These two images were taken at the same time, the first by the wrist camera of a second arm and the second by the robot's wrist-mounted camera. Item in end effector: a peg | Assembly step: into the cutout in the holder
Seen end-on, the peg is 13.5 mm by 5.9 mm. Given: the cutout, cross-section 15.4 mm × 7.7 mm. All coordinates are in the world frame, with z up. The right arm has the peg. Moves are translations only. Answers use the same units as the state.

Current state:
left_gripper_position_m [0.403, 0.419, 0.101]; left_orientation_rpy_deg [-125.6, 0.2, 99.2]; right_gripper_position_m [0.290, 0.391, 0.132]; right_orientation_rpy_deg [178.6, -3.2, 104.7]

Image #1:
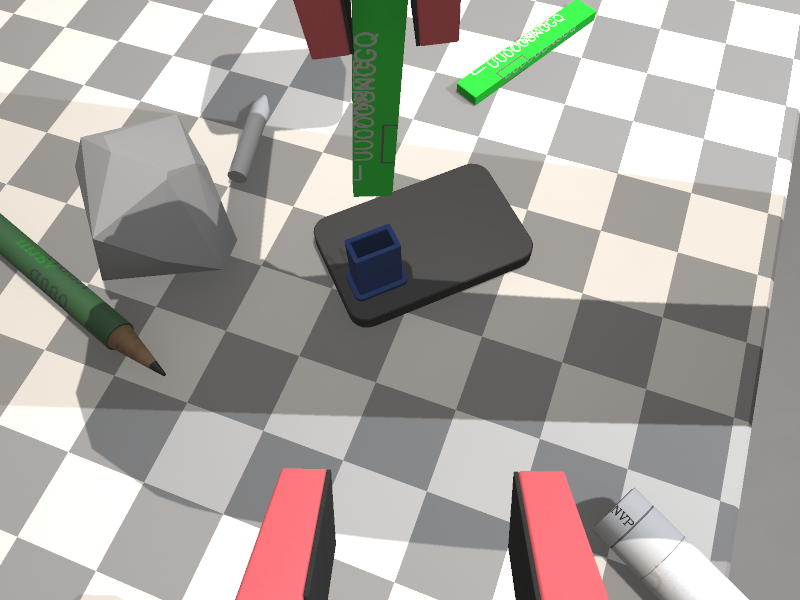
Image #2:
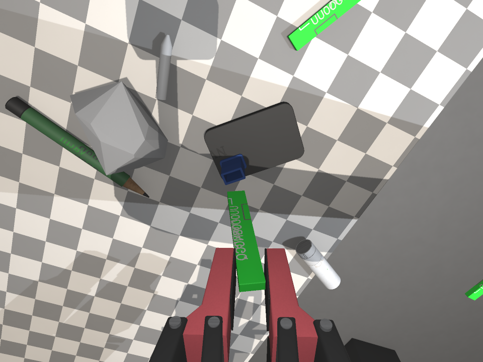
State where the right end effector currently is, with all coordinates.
[0.290, 0.391, 0.132]
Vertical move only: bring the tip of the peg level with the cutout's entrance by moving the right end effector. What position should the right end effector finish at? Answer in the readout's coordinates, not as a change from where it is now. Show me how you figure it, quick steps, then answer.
Now at [0.290, 0.391, 0.132]
Move by [0.000, 0.000, -0.032]
x: 0.290 + 0.000 = 0.290
y: 0.391 + 0.000 = 0.391
z: 0.132 - 0.032 = 0.100
Final answer: [0.290, 0.391, 0.100]
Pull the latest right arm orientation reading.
[178.6, -3.2, 104.7]
